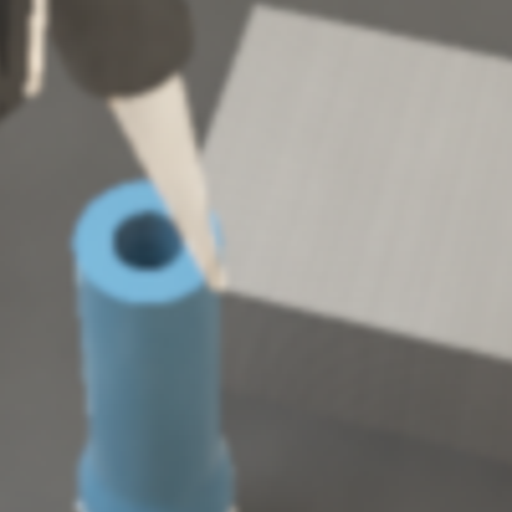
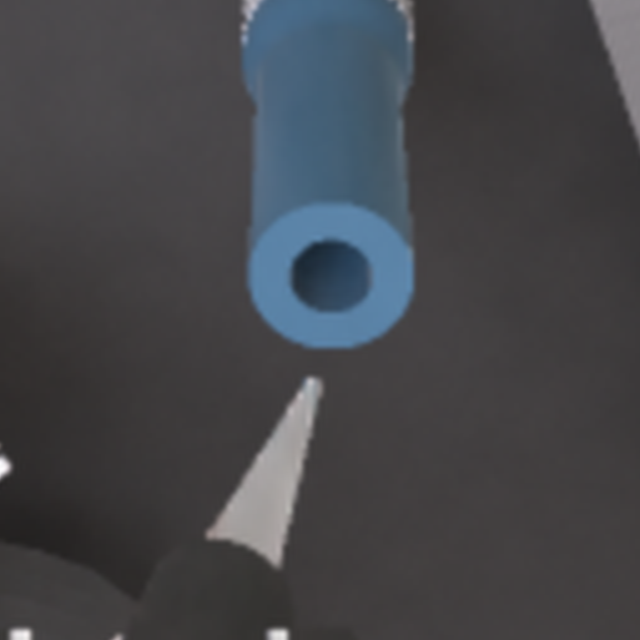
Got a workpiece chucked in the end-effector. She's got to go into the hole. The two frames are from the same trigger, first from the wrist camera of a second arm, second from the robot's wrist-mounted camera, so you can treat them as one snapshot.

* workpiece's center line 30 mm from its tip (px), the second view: (239, 561)
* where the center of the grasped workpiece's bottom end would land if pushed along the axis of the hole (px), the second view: (312, 370)
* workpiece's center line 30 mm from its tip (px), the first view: (145, 90)
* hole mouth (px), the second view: (331, 276)

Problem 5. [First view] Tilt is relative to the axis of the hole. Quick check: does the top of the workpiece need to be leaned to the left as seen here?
No.

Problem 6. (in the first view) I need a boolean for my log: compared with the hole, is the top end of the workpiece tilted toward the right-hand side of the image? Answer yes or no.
no

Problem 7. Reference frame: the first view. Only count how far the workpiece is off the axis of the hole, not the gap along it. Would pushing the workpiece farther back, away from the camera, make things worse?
No

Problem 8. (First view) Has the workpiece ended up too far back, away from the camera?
No
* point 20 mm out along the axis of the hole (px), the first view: (143, 101)
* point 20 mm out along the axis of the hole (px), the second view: (333, 407)
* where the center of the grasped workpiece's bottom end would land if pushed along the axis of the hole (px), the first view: (216, 299)
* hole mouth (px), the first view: (148, 241)

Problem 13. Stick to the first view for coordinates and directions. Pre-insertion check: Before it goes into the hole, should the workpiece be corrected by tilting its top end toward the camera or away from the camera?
Its top end should be tilted 4° away from the camera.

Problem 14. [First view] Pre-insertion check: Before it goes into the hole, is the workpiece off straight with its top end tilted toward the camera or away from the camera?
Its top end is tilted 4° toward the camera.
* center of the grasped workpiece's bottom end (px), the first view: (217, 283)
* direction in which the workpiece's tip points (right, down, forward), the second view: [0.25, -0.28, 0.92]

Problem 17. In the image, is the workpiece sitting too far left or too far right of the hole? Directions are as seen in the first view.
Right

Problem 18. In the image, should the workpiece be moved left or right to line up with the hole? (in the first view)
Left
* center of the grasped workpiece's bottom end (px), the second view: (312, 385)
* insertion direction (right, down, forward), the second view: [0.08, -0.39, 0.92]
